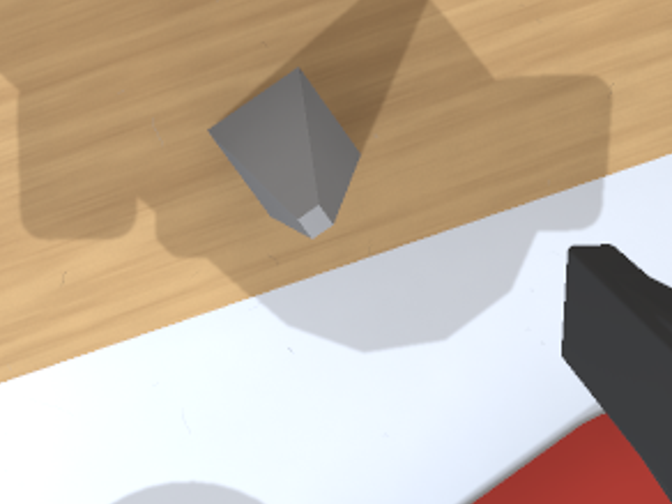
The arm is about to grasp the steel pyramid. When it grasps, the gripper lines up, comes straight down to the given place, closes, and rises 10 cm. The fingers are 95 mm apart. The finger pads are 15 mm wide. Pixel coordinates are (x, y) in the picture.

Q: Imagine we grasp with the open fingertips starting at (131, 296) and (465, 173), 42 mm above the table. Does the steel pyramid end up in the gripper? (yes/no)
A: yes
